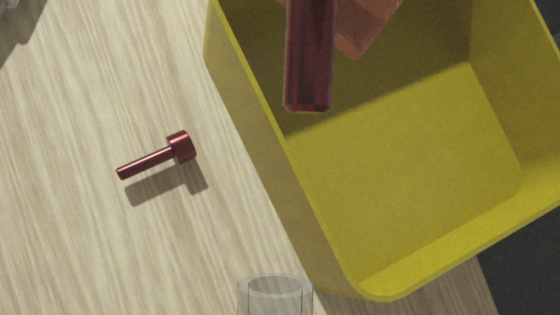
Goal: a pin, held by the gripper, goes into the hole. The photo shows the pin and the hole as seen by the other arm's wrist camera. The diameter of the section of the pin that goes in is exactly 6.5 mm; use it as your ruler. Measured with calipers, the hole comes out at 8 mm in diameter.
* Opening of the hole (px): (275, 284)
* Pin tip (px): (306, 112)
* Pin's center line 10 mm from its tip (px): (311, 33)
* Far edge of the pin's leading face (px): (306, 113)
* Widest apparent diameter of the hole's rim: 55 px
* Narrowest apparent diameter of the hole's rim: 18 px
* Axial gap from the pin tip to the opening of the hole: 24.5 mm
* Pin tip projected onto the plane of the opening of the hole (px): (301, 288)
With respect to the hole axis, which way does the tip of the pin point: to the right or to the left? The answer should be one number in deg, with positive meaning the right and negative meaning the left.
-1.5
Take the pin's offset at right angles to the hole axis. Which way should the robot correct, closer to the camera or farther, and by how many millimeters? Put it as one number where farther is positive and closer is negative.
+1.2 mm
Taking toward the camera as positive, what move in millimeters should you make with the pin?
-1.2 mm
